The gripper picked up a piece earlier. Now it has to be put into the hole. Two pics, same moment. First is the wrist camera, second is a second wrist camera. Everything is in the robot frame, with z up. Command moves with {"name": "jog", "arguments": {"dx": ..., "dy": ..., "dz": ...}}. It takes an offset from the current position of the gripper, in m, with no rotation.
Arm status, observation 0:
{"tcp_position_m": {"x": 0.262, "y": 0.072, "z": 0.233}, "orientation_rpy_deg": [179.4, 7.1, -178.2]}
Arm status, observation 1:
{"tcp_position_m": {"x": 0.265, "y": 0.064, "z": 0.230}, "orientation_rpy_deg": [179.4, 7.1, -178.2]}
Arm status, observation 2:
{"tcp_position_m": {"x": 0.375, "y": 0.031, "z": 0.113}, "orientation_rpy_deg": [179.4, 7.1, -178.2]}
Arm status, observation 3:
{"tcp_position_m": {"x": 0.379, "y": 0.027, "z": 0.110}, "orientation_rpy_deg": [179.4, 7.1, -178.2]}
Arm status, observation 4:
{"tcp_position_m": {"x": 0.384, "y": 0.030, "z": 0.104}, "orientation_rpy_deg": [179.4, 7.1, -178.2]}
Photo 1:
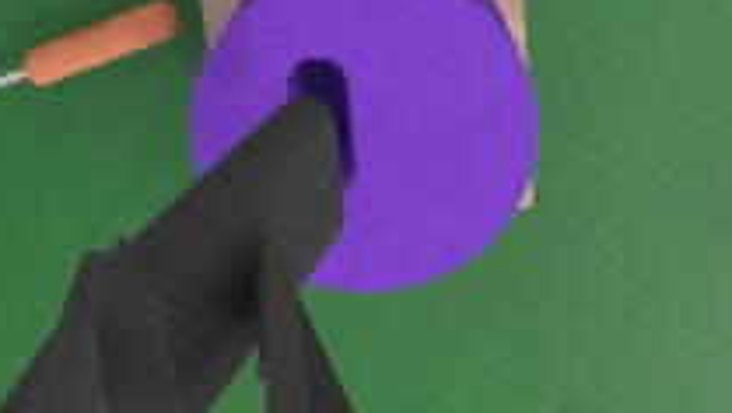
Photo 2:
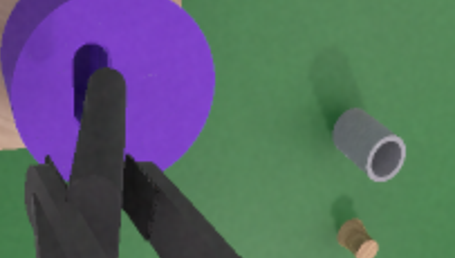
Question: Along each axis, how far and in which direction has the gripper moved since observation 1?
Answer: {"x": 0.119, "y": -0.034, "z": -0.126}
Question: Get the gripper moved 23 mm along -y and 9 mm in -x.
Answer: {"name": "jog", "arguments": {"dx": -0.009, "dy": -0.023, "dz": 0.000}}
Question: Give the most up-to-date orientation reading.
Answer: [179.4, 7.1, -178.2]
